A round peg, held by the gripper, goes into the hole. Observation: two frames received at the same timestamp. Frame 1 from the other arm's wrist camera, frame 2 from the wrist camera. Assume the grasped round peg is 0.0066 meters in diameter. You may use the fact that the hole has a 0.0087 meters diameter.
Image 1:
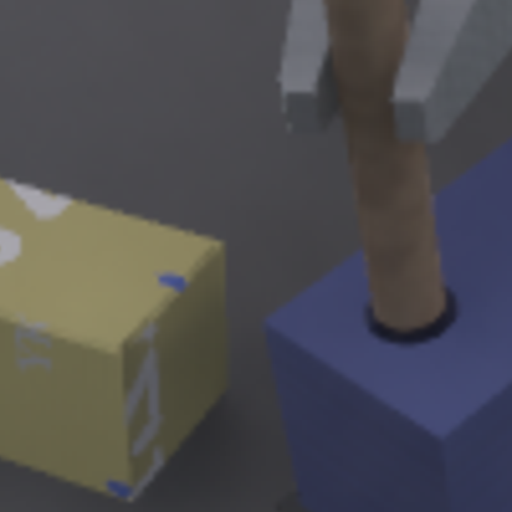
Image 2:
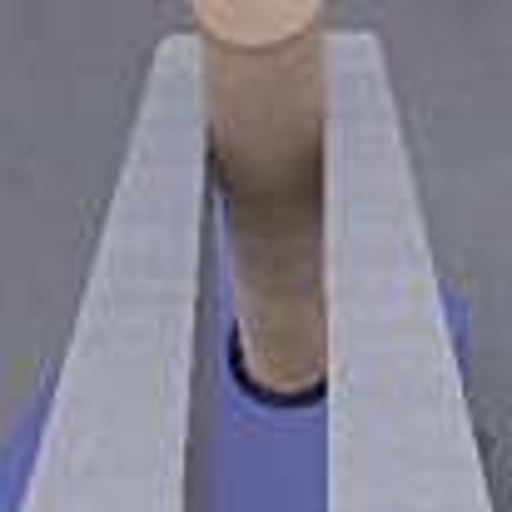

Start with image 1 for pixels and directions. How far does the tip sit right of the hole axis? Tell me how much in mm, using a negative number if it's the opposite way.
-0.1

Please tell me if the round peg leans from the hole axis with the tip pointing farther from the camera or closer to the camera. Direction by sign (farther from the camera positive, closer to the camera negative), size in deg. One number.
0

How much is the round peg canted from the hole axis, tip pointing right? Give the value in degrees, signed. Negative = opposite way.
0

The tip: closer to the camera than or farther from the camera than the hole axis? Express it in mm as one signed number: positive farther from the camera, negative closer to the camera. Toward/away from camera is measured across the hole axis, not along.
0.2
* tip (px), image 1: (408, 304)
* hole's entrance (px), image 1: (411, 311)
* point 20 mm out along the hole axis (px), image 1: (386, 140)
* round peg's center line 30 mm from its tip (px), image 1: (369, 37)
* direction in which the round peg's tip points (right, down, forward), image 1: [0.12, 0.81, 0.58]
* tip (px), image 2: (289, 345)
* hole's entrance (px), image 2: (288, 349)
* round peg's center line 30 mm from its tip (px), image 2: (266, 105)
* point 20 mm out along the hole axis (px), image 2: (273, 202)
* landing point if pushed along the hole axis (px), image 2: (290, 350)
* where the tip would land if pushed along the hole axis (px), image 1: (409, 310)
